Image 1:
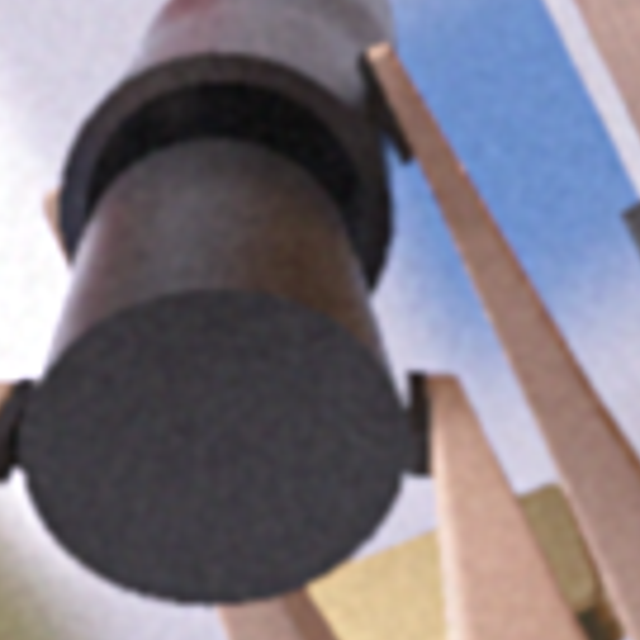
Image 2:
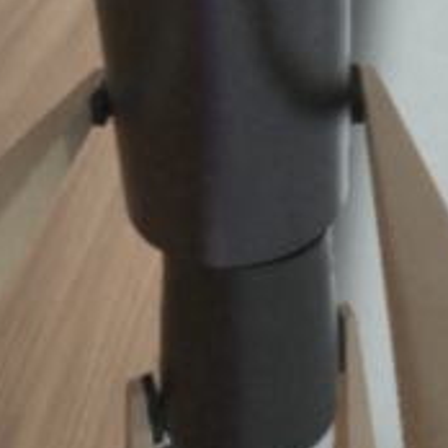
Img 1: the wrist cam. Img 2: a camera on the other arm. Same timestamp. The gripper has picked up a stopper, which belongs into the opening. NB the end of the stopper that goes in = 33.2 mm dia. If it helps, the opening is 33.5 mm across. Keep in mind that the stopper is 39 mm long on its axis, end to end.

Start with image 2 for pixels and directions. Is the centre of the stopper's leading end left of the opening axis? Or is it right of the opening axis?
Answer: right
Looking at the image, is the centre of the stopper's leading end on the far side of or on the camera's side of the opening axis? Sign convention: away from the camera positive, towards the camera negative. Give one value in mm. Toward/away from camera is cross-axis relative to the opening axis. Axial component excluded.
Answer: -3
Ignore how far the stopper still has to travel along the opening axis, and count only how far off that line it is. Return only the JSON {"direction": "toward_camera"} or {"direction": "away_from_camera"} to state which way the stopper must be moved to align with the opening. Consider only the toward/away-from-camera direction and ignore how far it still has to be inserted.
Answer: {"direction": "away_from_camera"}
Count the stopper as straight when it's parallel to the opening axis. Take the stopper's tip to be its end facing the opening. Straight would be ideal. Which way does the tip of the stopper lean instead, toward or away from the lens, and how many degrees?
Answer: Away from the lens, 10.1°
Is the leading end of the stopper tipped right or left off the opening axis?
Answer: right
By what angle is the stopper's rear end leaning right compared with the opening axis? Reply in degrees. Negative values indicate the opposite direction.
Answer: -2.6
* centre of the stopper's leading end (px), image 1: [218, 260]
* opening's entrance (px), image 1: [226, 219]
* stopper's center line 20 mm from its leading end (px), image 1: [218, 349]
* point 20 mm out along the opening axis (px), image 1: [208, 274]
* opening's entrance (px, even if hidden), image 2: [237, 183]
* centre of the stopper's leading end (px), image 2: [248, 217]
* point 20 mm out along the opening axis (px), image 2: [243, 265]
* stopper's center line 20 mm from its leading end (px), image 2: [249, 311]
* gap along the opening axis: 6 mm
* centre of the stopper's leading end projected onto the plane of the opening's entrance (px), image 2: [246, 193]
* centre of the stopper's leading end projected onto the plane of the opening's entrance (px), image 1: [223, 245]
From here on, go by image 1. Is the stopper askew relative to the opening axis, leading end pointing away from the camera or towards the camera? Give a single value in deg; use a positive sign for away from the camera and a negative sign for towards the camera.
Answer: -6.7
